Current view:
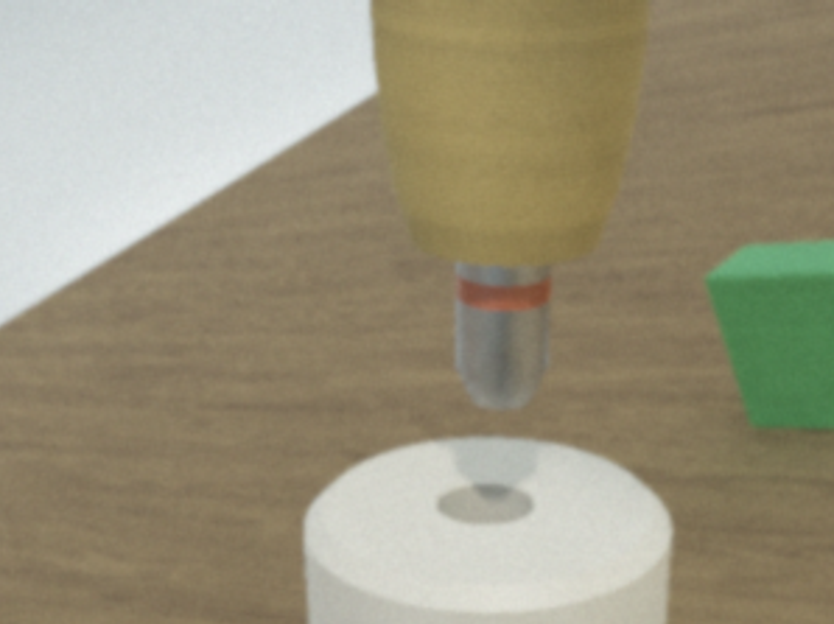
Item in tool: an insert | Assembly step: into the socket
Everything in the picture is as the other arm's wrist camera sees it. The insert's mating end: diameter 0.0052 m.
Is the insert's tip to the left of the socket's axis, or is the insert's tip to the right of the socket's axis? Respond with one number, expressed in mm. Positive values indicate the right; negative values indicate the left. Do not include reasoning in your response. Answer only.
0.9
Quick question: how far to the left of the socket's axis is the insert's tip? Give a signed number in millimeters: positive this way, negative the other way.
-0.9
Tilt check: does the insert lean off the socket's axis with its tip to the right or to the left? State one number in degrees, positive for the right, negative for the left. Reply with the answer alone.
-1
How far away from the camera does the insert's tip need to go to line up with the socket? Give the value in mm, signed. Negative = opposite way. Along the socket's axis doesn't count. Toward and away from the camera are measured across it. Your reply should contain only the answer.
4.0
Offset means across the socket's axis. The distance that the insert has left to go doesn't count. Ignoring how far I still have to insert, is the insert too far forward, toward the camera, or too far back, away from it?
It's too far forward.
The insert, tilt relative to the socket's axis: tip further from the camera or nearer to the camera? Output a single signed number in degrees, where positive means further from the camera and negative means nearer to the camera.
-2
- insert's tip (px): (500, 398)
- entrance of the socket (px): (485, 502)
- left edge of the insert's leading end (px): (472, 398)
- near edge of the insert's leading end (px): (501, 409)
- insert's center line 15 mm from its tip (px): (507, 127)
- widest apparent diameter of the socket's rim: 96 px
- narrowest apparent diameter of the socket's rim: 42 px
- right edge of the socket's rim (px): (533, 502)
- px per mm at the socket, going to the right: 16.2
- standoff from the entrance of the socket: 8.4 mm
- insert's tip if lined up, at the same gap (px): (485, 372)
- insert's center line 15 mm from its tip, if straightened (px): (502, 130)
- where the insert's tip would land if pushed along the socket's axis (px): (500, 531)
